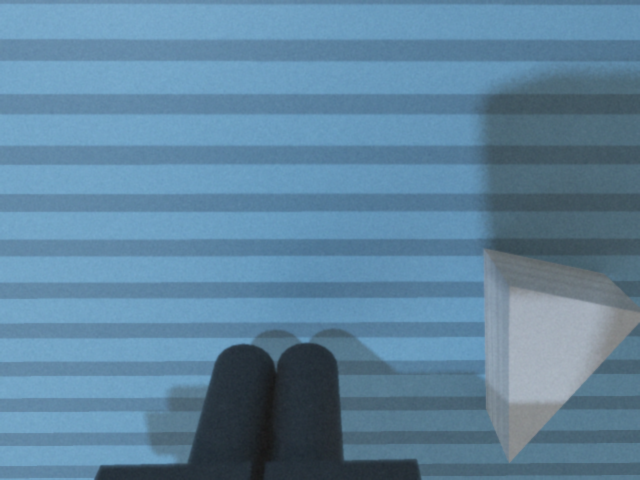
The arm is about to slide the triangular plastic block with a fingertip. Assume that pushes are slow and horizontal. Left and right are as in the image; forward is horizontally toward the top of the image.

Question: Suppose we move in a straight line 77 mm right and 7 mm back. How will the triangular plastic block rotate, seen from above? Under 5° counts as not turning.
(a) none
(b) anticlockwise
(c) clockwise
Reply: b
